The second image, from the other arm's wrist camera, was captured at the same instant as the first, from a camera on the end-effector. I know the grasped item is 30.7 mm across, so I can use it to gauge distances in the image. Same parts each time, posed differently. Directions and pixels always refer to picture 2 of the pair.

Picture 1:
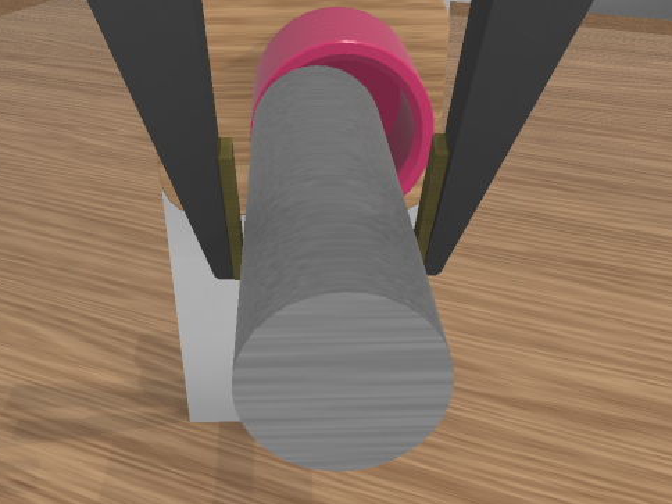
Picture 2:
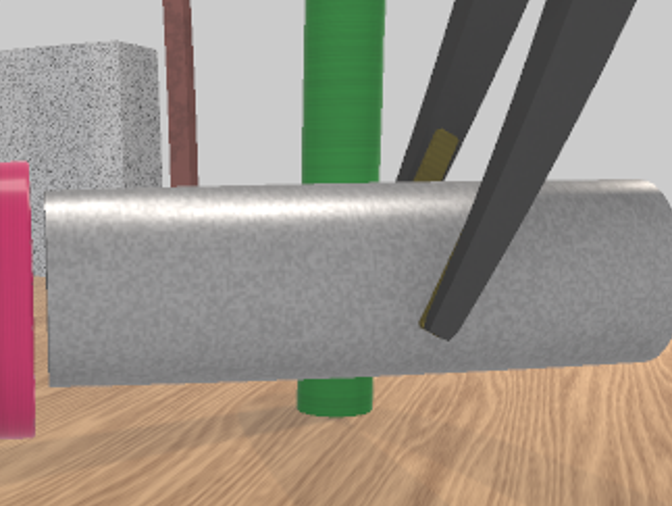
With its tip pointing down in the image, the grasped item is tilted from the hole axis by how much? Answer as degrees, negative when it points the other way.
0
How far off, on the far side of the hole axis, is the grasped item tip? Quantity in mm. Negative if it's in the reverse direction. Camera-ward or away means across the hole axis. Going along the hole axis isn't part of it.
-7
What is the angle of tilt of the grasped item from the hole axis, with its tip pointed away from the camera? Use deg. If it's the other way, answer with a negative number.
0
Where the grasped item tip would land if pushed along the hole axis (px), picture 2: (32, 289)

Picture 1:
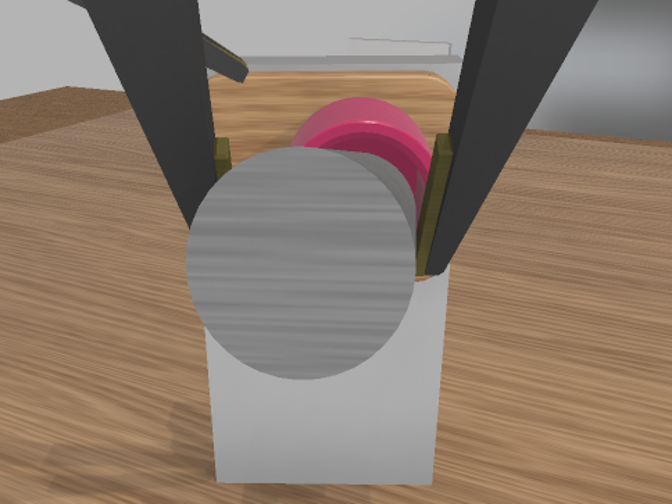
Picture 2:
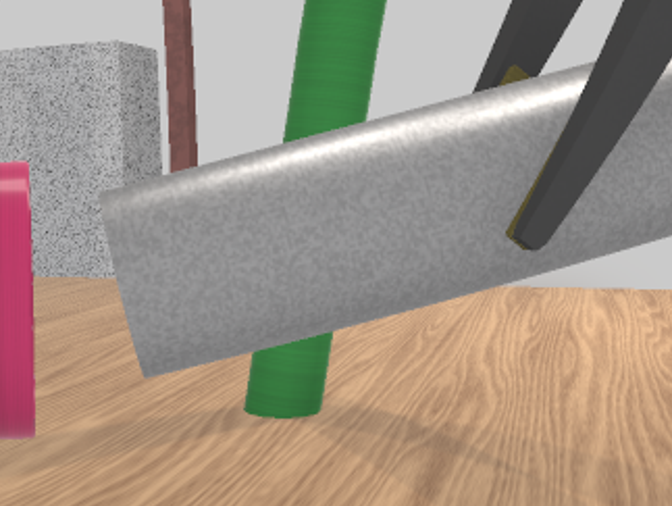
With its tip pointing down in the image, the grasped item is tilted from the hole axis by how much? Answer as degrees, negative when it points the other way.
13
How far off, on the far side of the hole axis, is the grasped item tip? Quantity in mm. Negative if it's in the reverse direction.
-2
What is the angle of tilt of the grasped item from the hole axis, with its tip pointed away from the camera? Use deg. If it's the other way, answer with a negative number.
7
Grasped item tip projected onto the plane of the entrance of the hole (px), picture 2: (32, 287)

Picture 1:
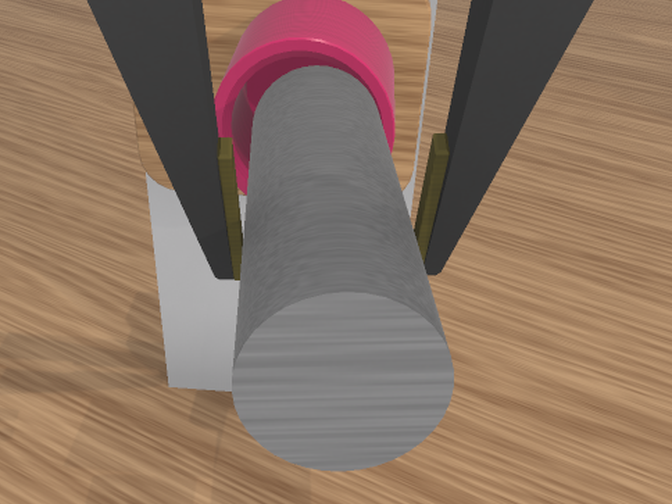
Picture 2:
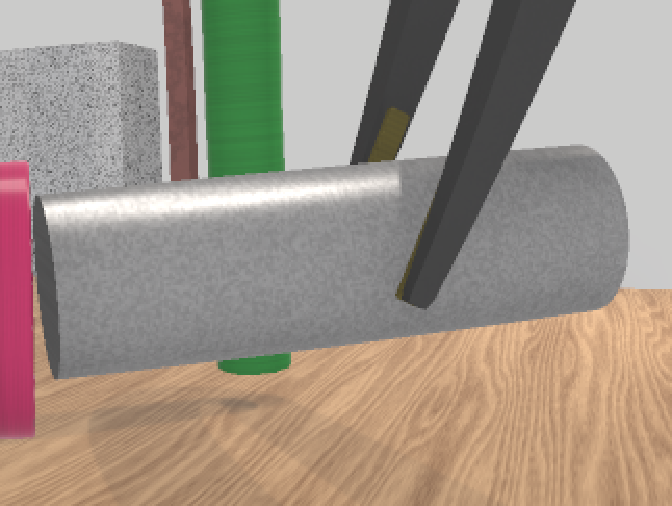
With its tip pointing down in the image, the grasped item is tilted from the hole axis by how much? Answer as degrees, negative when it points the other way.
4
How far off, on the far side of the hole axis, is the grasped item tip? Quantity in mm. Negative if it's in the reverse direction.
3
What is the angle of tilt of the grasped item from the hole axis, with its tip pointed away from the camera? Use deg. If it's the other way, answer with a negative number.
-5
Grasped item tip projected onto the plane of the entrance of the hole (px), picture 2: (32, 287)

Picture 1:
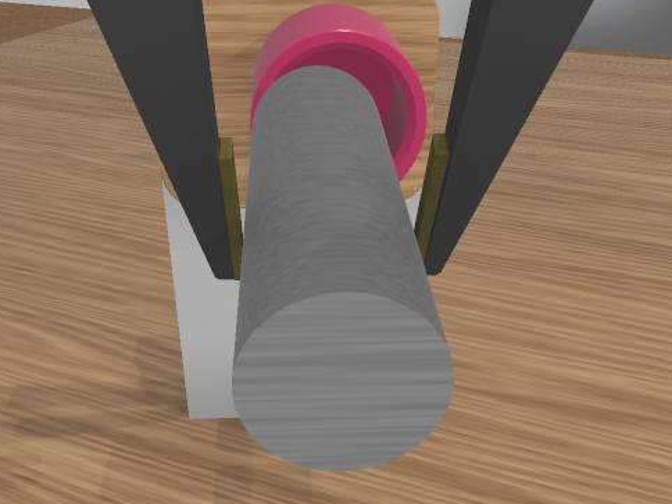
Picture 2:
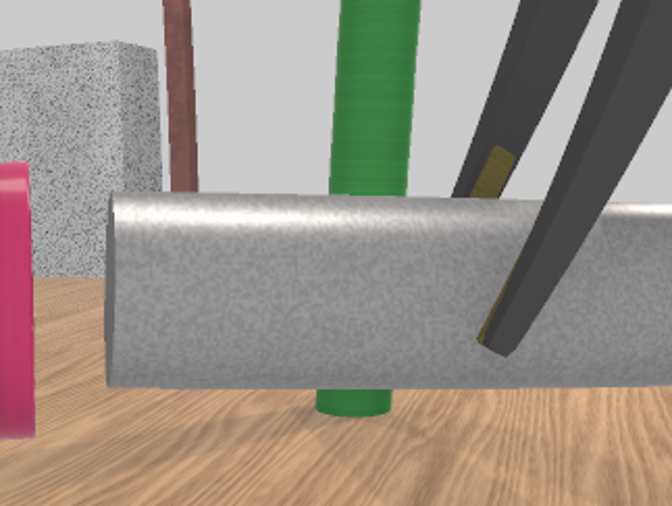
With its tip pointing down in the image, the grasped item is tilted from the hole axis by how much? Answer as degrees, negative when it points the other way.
-2
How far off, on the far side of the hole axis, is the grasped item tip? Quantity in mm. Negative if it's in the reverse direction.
-6
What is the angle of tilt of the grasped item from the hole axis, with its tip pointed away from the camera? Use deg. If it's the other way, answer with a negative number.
0
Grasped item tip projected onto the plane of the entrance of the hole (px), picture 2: (32, 291)

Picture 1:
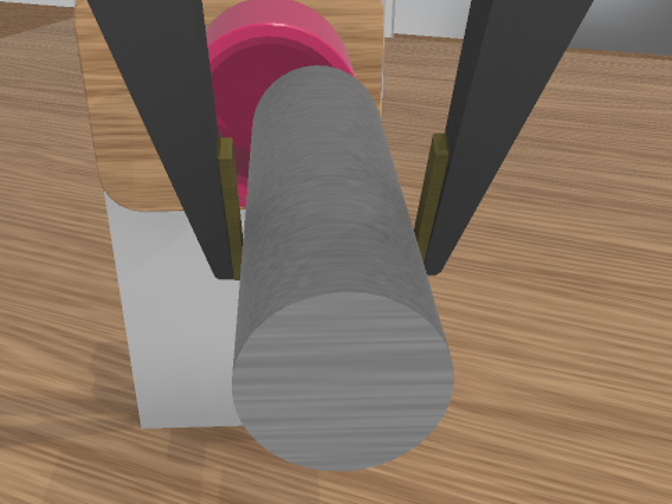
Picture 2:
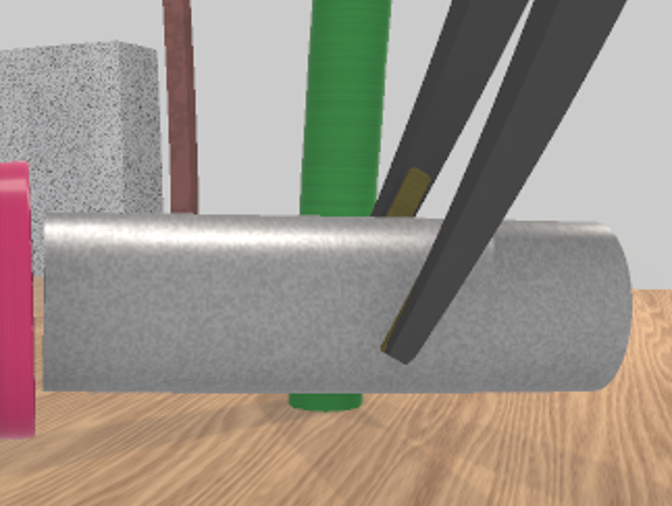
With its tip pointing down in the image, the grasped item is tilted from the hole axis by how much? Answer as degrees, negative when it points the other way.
-2
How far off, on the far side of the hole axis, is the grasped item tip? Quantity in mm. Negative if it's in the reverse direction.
11
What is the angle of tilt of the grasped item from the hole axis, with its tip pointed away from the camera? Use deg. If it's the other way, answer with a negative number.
0
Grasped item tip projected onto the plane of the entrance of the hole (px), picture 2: (33, 301)

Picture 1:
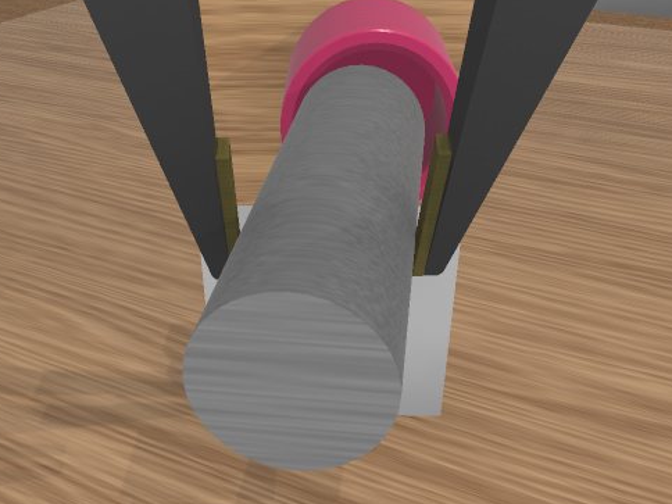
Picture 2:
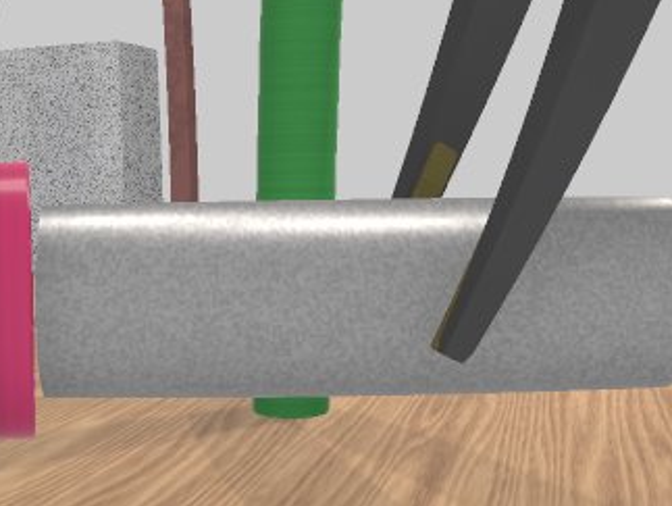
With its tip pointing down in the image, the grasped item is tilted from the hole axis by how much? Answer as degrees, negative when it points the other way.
-1
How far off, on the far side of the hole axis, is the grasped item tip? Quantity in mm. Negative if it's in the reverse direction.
-3
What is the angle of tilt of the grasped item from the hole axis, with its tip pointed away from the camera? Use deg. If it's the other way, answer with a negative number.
7
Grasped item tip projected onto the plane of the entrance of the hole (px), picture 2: (32, 301)
